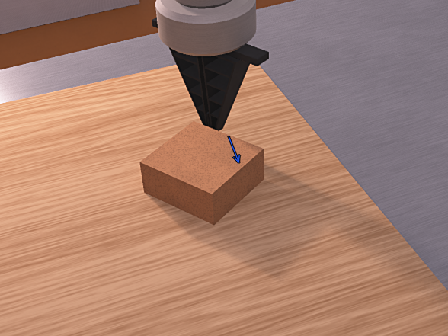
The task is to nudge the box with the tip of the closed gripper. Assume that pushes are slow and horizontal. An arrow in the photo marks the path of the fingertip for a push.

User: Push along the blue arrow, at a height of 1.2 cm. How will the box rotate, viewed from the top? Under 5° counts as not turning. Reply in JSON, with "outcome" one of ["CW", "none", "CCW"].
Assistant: {"outcome": "CW"}
